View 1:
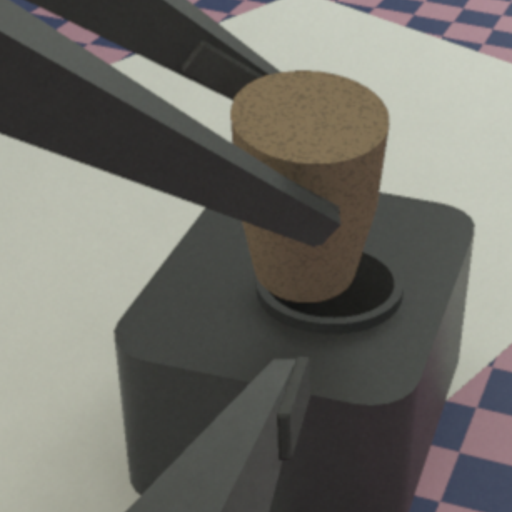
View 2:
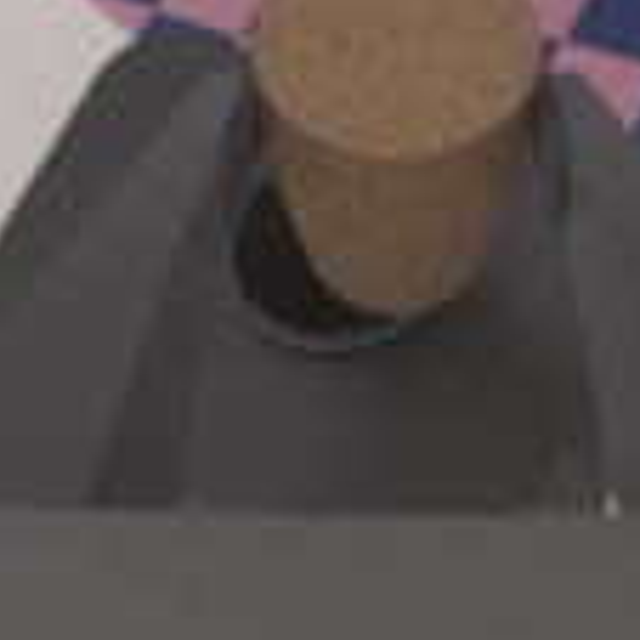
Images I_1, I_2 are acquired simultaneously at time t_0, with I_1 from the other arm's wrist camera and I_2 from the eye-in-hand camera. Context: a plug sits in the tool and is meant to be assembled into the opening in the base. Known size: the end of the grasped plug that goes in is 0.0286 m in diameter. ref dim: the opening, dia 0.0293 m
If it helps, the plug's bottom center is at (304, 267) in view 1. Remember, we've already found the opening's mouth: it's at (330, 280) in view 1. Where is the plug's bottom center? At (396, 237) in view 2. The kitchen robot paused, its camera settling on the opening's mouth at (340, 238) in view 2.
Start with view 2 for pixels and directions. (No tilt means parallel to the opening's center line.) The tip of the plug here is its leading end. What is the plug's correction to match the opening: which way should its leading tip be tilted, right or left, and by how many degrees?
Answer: Right, 9 degrees

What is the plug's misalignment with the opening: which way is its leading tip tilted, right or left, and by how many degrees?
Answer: Left, 9 degrees

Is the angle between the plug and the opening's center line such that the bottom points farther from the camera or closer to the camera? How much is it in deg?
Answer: farther, 3°

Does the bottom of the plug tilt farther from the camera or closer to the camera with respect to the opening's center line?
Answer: farther

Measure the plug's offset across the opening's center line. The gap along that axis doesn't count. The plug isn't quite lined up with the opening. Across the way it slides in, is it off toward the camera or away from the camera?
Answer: toward

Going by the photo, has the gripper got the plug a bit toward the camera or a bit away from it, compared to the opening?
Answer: A bit toward the camera, 9.1 mm.
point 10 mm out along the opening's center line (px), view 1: (331, 243)
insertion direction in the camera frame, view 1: [-0.08, 0.79, 0.61]
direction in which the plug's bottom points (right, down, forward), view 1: [-0.10, 0.68, 0.72]
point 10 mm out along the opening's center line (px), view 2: (325, 196)
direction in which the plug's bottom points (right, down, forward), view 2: [0.00, 0.61, 0.79]
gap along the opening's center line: 9.8 mm
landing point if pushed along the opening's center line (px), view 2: (408, 278)
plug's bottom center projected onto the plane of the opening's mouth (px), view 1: (304, 304)
